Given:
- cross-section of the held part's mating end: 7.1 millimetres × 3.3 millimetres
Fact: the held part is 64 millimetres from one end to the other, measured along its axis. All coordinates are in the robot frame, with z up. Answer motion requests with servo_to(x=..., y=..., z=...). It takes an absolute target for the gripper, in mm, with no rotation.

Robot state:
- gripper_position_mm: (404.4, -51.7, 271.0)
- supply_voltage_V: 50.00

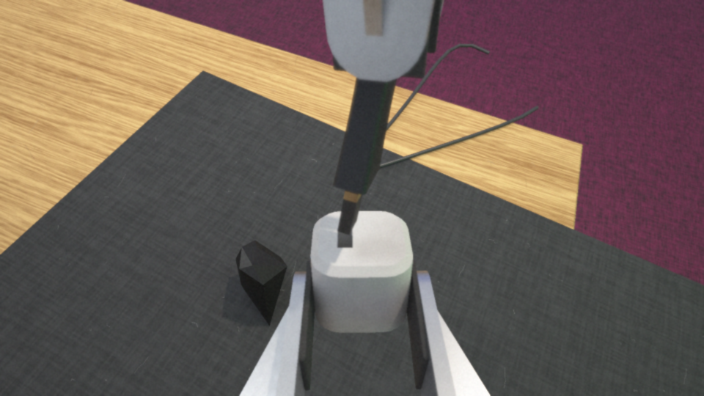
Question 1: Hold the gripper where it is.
servo_to(x=404.4, y=-51.7, z=271.0)
